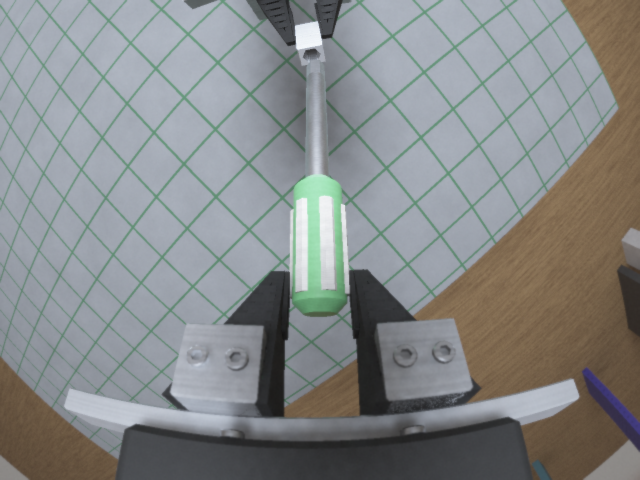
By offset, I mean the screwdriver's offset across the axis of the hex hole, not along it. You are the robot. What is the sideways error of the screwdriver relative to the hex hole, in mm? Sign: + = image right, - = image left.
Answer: +1.1 mm
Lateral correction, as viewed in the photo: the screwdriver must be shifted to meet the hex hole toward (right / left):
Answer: Left
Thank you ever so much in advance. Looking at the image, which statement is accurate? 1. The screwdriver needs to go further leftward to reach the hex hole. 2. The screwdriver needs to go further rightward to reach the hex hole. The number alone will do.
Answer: 1
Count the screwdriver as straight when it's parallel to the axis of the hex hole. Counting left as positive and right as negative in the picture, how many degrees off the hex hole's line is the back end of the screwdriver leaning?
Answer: 4.1°
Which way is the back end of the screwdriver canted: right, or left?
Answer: It's canted left.
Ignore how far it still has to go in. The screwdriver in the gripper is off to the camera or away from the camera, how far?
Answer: To the camera, 1.8 mm.
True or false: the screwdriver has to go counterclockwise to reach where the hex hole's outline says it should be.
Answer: True.
